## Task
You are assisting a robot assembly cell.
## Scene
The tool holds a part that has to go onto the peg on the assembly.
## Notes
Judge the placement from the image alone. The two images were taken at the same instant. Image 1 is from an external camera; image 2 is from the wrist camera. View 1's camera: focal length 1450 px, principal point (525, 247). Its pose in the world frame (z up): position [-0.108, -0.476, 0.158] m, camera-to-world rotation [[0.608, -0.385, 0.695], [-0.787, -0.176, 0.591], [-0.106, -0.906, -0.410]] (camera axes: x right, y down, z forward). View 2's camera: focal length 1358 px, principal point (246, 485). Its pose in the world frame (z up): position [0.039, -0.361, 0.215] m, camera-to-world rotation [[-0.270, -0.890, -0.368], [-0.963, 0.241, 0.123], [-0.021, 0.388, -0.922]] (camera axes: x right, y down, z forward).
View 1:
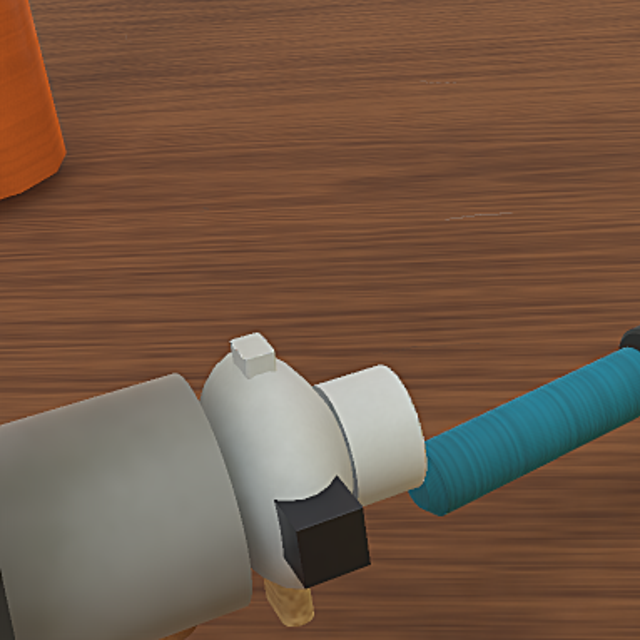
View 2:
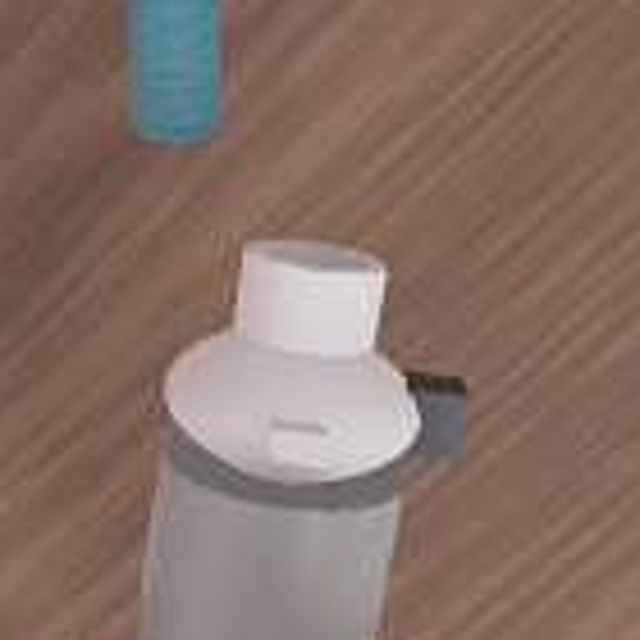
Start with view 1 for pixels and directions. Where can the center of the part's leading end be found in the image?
(400, 425)
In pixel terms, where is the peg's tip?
(416, 487)
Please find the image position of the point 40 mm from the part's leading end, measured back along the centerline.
(91, 529)
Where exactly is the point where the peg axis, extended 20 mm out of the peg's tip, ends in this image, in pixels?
(297, 544)
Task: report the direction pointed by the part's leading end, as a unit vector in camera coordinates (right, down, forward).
[0.87, -0.25, 0.41]
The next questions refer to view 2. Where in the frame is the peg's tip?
(176, 137)
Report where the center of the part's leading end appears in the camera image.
(316, 255)
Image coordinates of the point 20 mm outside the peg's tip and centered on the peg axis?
(179, 290)
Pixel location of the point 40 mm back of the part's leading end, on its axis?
(266, 569)
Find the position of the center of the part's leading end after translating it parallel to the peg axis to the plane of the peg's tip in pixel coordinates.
(318, 168)
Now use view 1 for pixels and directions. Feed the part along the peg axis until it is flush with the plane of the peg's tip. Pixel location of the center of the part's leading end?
(463, 396)
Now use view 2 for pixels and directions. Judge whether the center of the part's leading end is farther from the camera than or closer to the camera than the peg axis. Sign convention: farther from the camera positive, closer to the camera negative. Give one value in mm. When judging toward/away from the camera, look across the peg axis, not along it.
-23.0
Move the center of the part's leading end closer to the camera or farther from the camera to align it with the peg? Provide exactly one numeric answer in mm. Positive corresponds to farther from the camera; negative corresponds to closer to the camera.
23.0
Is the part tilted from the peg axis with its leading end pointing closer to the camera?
No
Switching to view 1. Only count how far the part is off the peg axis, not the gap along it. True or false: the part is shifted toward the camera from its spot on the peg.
True
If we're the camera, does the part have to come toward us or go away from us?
away from us
